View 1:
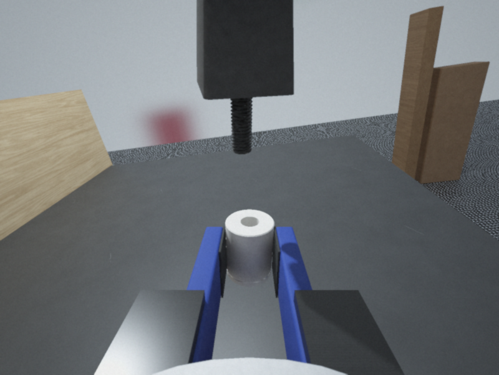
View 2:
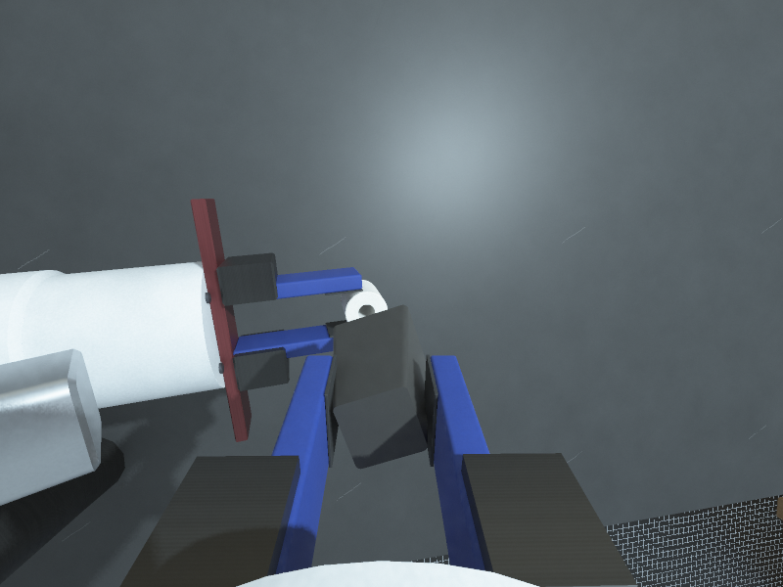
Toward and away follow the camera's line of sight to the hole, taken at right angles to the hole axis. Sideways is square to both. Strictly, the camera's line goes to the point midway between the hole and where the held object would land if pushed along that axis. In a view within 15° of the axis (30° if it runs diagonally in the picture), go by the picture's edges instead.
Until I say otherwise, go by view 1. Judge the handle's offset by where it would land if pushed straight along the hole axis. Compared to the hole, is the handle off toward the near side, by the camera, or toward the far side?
Toward the far side, 2 mm.
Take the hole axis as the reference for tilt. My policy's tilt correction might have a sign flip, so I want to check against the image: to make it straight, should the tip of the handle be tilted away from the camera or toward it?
The tip should be tilted toward the camera.
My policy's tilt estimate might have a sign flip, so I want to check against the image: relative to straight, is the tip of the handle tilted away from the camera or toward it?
The tip is tilted away from the camera.
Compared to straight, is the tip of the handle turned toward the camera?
No
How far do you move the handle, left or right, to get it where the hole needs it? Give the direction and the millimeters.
4 mm right
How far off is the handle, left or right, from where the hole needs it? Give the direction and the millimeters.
4 mm left
